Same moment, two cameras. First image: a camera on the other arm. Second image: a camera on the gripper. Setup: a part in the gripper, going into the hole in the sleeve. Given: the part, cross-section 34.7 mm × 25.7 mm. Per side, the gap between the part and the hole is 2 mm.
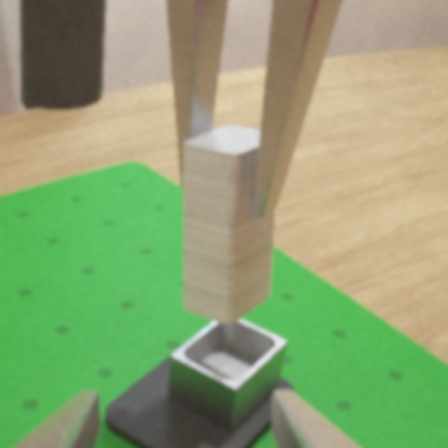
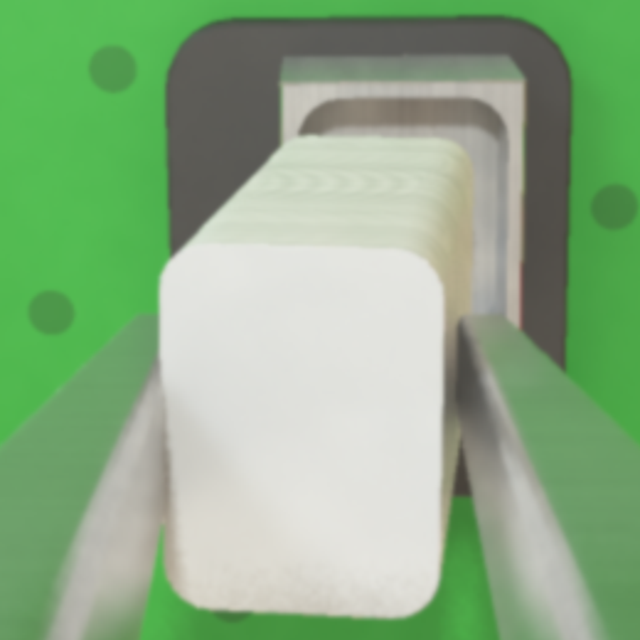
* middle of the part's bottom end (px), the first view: [227, 301]
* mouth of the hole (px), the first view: [230, 347]
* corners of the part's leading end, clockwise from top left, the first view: [178, 308], [225, 278], [274, 294], [230, 326]
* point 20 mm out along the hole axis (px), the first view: [235, 310]
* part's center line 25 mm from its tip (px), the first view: [229, 247]
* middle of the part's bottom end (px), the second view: [372, 270]
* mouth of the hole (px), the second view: [402, 233]
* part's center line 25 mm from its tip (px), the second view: [352, 315]
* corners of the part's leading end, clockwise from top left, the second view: [273, 135], [474, 138], [469, 403], [273, 396]
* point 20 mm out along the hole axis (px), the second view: [409, 269]
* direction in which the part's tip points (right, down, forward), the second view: [0.12, -0.20, 0.97]
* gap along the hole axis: 23 mm
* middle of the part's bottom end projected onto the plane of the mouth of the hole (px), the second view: [367, 229]
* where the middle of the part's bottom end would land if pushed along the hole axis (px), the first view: [222, 342]

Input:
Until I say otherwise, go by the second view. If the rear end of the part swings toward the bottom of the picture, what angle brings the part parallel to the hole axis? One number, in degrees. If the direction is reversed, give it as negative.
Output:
+3

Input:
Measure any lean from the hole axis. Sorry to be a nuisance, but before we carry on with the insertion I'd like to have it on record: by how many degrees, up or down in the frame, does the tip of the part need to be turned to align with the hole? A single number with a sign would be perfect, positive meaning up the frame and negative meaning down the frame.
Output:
+3°

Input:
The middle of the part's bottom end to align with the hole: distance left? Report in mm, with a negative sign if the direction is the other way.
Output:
-5

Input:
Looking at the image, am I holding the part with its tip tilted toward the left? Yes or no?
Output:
No

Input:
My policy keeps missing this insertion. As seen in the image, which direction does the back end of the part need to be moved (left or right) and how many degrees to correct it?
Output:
Right, 7 degrees

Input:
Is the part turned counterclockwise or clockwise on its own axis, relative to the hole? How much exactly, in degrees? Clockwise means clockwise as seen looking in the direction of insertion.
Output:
1 degree clockwise
